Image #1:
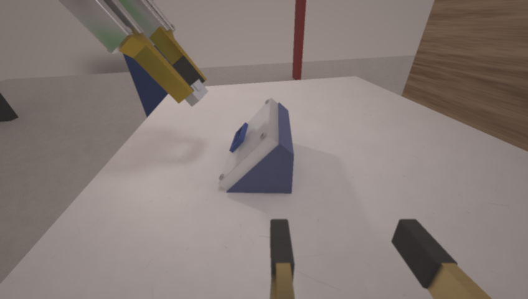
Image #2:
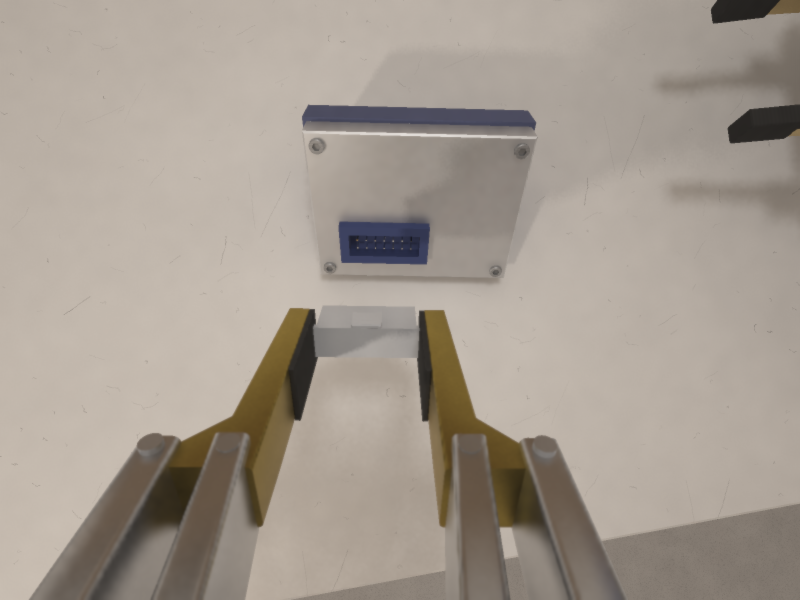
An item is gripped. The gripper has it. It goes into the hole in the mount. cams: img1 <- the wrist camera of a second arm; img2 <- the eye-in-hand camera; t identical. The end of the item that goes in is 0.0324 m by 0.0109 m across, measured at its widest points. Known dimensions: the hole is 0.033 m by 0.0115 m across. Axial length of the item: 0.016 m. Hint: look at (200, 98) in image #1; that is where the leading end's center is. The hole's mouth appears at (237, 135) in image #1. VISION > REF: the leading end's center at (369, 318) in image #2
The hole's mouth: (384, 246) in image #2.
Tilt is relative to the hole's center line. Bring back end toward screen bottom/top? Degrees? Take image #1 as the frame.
Toward screen bottom, 12°

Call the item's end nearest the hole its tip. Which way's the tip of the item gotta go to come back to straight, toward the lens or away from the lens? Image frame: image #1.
Toward

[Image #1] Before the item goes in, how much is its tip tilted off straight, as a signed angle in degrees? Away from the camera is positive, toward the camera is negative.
+7°

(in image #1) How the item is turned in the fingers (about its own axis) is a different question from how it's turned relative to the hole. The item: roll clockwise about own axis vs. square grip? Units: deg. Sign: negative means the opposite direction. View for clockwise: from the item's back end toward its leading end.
0

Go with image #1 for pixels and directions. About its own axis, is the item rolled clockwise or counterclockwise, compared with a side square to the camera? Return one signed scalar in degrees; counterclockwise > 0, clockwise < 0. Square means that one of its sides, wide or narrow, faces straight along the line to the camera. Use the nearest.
-27
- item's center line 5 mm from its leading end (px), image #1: (197, 94)
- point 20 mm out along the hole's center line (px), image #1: (223, 124)
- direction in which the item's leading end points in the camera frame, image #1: [0.57, 0.70, 0.43]
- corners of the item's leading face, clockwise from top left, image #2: (322, 305), (414, 306), (413, 332), (324, 331)
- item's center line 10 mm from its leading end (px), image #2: (367, 333)
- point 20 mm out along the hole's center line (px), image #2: (382, 272)
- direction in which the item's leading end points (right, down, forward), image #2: [-0.01, -0.47, 0.88]
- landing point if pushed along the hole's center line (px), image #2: (376, 234)
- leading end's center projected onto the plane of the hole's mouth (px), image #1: (241, 130)
